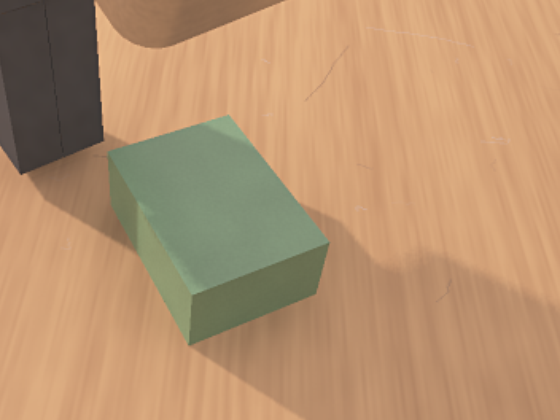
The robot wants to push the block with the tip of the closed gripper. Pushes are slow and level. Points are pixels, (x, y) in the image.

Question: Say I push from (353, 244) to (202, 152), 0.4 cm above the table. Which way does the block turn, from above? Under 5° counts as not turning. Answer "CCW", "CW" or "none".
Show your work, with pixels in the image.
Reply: In the image, it goes mostly left.
The center of mass is at (210, 221). Projected to the push's height, it's at (209, 236).
The push's line passes above the center of mass.
Pushing left, above the center of mass, turns it counterclockwise.
Answer: CCW
